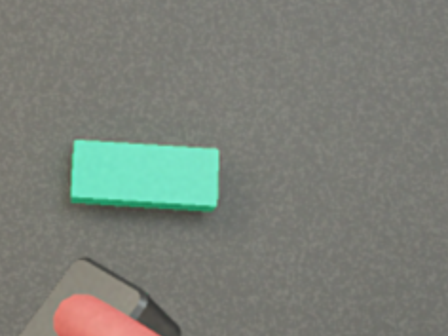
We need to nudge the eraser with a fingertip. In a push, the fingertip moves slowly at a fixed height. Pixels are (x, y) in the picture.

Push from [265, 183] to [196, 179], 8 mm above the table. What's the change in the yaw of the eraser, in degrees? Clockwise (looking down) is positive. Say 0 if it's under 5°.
0
